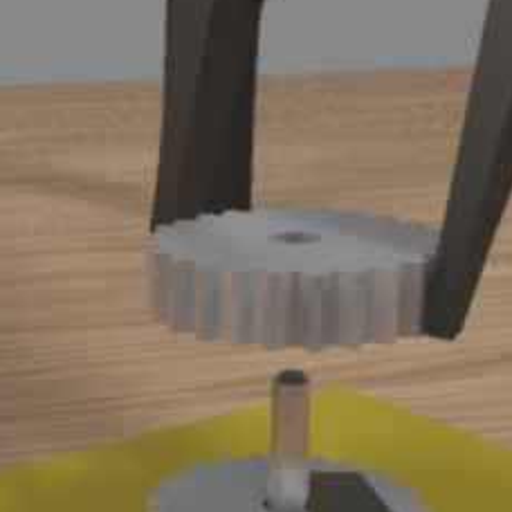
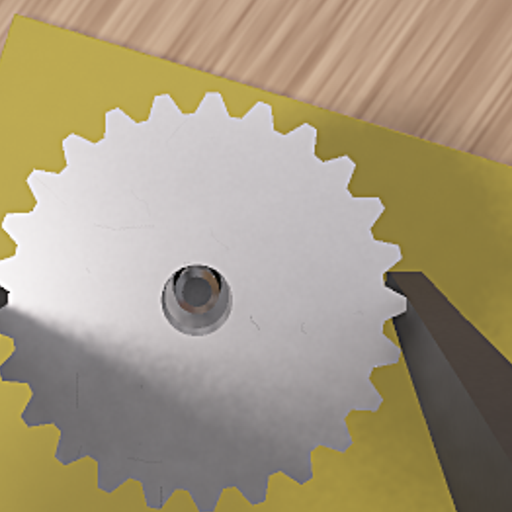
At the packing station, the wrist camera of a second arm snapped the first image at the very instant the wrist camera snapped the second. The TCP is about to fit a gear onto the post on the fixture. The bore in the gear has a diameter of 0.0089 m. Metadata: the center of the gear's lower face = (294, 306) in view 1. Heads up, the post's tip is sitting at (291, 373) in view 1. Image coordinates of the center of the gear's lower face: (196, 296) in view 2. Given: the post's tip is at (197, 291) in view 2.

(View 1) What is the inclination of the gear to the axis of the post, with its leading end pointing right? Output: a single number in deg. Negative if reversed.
0.4
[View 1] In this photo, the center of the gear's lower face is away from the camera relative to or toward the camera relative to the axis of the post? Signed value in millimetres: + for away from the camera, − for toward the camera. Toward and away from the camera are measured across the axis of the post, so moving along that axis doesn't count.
-0.1
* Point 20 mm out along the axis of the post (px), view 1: (295, 264)
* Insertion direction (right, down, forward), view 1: [0.02, 0.94, 0.33]
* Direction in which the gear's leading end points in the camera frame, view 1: [0.03, 0.94, 0.34]
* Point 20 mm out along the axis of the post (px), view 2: (196, 299)
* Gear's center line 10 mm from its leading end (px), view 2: (196, 299)
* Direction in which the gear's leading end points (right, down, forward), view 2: [0.00, 0.04, 1.00]
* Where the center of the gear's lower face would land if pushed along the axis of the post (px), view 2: (196, 291)
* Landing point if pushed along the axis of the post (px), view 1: (291, 373)
